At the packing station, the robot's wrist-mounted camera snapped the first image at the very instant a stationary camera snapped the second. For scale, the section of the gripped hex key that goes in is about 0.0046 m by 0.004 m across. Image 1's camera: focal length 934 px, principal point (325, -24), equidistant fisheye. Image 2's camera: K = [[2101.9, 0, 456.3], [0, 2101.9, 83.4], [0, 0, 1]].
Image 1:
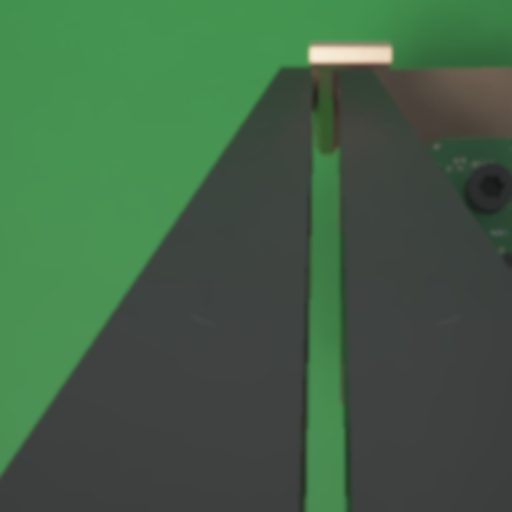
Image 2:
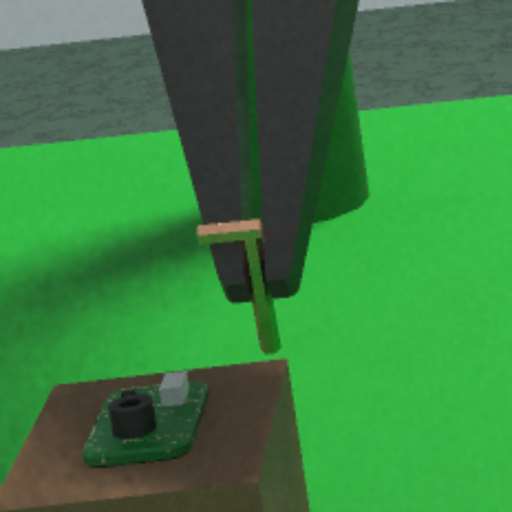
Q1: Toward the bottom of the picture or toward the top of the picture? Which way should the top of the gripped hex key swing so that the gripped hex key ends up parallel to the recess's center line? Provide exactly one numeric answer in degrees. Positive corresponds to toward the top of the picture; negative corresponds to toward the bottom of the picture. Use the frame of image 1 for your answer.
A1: -15.1
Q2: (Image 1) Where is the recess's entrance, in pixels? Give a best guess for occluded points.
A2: (492, 186)
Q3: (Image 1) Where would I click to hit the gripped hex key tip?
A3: (327, 146)
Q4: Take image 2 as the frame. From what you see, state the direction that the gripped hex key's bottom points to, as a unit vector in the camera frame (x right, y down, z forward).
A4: [0.10, 0.88, 0.47]
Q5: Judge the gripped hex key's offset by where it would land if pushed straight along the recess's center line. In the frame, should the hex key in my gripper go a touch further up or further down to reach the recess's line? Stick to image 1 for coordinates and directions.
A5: down
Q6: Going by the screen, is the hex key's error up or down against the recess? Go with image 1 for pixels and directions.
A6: The error is up on the screen.
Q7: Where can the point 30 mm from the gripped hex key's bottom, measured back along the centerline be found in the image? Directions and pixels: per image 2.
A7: (250, 234)
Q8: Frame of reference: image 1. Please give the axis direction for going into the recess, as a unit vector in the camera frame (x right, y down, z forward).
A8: [0.00, 0.41, 0.91]
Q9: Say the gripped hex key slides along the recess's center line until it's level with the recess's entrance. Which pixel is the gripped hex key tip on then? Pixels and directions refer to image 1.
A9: (327, 158)
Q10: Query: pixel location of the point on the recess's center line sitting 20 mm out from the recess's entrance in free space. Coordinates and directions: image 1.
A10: (510, 164)
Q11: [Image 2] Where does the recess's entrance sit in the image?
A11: (130, 402)
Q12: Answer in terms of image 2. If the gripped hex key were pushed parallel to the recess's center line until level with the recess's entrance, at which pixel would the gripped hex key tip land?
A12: (278, 395)
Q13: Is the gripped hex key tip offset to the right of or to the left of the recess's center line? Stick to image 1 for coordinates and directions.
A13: Left
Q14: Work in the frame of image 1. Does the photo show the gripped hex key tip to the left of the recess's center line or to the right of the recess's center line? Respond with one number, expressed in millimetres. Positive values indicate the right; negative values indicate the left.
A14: -34.0
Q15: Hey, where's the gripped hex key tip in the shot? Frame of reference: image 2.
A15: (271, 349)
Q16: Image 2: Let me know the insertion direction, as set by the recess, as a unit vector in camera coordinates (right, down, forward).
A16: [0.12, 0.97, 0.22]
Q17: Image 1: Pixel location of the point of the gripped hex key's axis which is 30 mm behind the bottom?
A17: (324, 59)
